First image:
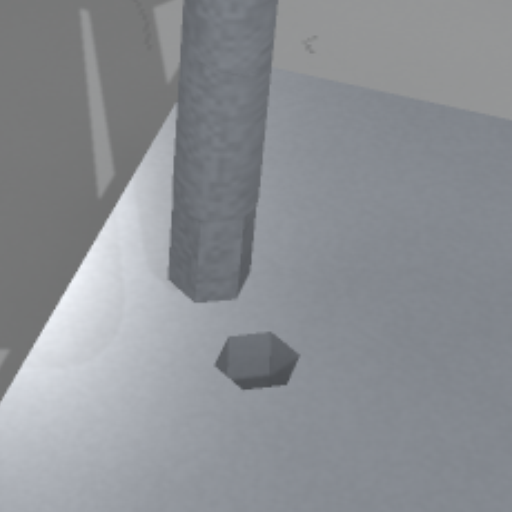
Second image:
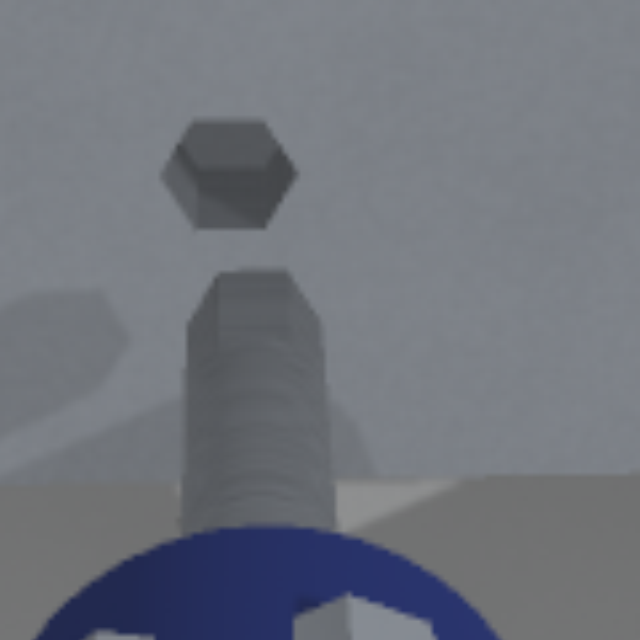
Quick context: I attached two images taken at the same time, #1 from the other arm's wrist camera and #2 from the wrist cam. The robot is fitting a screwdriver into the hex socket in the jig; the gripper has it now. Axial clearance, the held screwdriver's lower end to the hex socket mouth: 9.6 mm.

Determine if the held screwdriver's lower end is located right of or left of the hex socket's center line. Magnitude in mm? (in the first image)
4.4 mm left

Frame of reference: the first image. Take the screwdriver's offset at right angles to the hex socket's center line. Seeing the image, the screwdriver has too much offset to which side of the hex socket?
The left

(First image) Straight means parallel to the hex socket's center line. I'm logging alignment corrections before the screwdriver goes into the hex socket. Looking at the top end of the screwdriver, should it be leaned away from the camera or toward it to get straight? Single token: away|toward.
away

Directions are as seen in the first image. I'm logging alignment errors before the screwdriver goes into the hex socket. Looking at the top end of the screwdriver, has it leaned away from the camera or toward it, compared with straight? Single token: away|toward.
toward

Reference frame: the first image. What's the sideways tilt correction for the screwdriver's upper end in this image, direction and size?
Left, 2°
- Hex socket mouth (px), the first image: [257, 360]
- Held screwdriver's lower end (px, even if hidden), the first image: [208, 279]
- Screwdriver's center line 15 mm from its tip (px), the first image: [219, 146]
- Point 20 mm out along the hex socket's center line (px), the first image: [264, 187]
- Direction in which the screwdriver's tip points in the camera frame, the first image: [-0.02, 0.72, 0.69]
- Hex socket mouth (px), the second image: [228, 175]
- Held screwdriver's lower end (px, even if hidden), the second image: [254, 321]
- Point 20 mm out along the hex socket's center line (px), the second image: [223, 340]
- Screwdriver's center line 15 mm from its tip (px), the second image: [257, 448]
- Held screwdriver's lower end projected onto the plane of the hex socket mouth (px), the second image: [254, 243]
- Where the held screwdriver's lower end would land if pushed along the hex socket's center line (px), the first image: [207, 358]

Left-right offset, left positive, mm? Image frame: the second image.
-1.5 mm

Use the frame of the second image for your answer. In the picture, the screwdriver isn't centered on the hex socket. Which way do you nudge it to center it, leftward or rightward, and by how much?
Leftward, 1.5 mm
